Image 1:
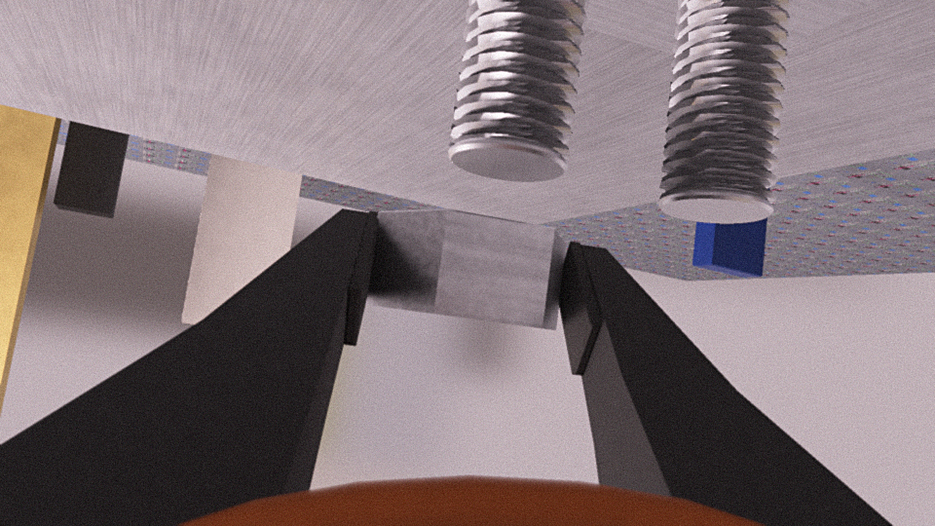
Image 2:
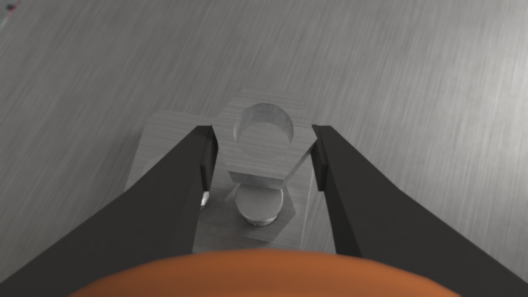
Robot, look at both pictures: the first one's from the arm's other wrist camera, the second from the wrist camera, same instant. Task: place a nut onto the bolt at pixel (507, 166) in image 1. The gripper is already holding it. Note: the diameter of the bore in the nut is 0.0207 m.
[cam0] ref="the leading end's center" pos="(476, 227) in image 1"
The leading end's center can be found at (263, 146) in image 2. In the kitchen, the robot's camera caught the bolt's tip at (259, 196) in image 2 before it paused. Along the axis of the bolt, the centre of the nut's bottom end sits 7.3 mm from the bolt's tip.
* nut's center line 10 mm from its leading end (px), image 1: (469, 280)
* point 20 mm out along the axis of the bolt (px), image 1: (491, 289)
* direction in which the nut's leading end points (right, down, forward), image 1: [0.13, -0.99, 0.07]
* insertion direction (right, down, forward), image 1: [0.13, -0.99, 0.11]
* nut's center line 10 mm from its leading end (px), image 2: (263, 137)
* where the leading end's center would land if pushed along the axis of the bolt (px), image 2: (263, 151)
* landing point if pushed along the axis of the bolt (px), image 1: (481, 190)
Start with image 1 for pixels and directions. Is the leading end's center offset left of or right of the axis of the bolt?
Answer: left
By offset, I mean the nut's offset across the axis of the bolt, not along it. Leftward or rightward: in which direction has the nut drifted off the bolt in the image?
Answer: Leftward
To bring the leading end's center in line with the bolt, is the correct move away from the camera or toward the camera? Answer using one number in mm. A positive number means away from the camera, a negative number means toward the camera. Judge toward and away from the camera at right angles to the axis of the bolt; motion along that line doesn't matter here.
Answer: -18.3
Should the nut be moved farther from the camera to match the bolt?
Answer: No
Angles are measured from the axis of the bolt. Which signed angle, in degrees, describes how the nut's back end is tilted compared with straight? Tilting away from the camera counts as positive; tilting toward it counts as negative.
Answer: +2°
